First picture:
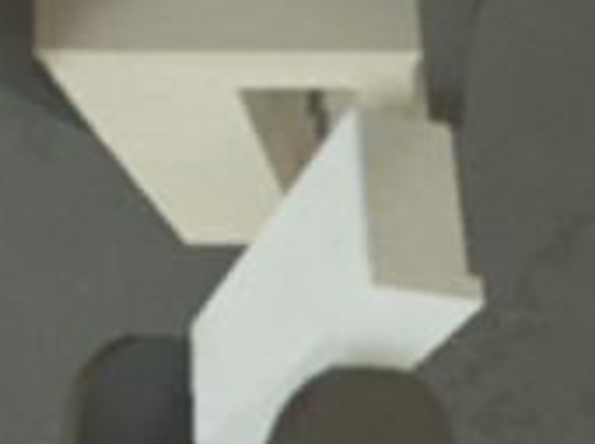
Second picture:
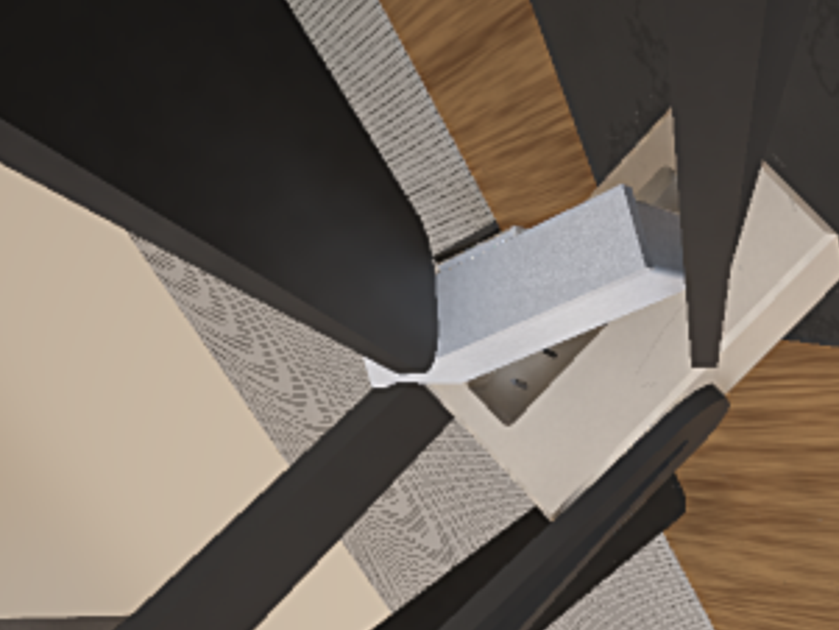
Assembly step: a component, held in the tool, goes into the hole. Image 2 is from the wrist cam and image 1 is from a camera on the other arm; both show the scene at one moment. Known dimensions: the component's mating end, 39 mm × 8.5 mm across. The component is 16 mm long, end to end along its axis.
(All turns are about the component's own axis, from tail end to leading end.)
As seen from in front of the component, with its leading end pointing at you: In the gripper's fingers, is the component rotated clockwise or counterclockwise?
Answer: clockwise
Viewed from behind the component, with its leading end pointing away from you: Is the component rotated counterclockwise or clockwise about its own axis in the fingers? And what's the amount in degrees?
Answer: 16° counterclockwise
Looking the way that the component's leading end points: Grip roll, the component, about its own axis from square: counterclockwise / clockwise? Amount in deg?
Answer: 16° counterclockwise
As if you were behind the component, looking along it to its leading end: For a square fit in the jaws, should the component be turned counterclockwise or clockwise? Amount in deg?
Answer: 16° clockwise
